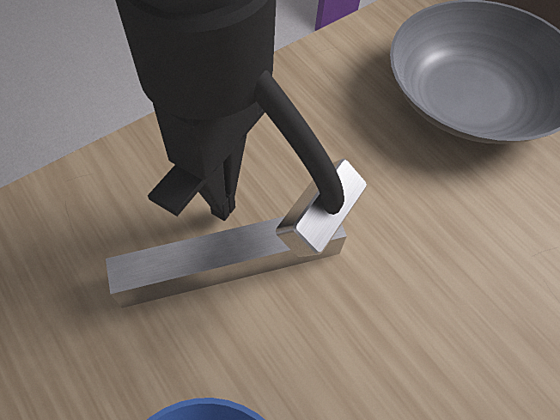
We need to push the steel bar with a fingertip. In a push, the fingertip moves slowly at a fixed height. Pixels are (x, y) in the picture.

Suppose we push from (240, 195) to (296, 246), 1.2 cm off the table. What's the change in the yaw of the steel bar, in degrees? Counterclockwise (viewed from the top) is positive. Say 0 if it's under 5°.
-17
